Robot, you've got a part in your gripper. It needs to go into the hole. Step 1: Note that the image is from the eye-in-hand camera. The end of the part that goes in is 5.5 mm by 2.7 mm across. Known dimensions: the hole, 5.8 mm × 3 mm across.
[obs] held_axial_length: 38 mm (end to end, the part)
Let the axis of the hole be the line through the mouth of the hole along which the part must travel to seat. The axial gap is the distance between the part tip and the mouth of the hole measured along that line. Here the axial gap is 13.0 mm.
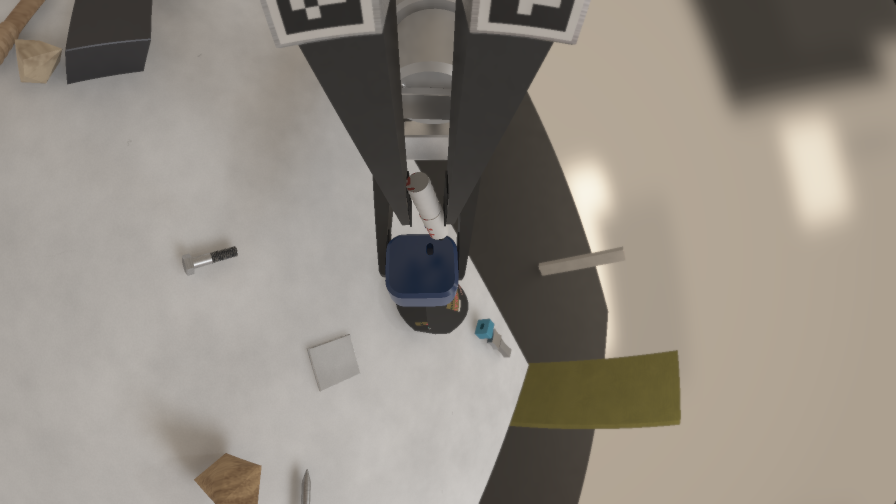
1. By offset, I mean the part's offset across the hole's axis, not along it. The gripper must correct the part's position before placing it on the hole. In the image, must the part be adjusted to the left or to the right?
To the left
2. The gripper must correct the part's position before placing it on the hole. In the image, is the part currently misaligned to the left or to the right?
To the right
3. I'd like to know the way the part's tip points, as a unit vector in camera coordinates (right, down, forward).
[0.21, 0.38, 0.90]
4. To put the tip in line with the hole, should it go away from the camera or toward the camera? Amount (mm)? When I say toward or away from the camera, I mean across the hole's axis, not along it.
0.6 mm toward
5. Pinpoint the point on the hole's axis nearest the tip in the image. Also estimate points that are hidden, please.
(429, 235)
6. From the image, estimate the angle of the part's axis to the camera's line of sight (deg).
29
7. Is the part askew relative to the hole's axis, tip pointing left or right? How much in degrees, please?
13 deg right
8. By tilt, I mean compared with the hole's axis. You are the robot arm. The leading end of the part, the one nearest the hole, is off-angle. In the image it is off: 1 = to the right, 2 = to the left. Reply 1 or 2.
1
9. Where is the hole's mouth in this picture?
(430, 248)
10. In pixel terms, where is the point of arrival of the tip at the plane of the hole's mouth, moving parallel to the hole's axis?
(440, 247)
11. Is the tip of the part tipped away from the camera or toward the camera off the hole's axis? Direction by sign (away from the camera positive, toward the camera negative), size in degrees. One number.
1
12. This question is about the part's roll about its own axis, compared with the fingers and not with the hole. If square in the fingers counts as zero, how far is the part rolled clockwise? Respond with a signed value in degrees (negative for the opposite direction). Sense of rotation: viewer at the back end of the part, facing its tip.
1
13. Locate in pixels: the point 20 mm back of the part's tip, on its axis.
(430, 210)
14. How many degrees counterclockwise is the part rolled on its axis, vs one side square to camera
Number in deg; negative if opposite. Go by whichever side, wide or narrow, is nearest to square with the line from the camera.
-22
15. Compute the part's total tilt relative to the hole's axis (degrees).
13
